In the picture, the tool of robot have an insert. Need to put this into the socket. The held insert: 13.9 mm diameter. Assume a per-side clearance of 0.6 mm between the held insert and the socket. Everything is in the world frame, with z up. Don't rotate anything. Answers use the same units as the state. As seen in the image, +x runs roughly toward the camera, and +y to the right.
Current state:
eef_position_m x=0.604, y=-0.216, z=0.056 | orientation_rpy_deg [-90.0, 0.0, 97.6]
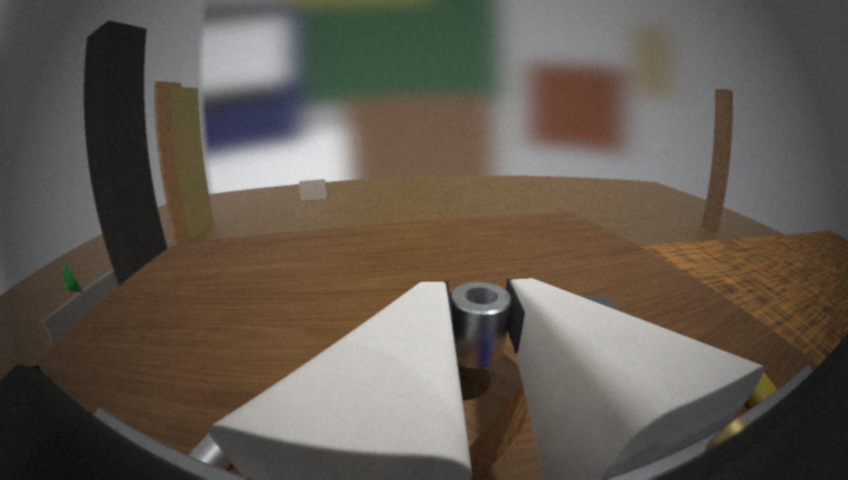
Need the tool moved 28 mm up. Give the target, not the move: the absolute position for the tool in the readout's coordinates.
x=0.604, y=-0.216, z=0.084
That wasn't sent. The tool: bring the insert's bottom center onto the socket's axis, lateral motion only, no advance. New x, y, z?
x=0.606, y=-0.219, z=0.056
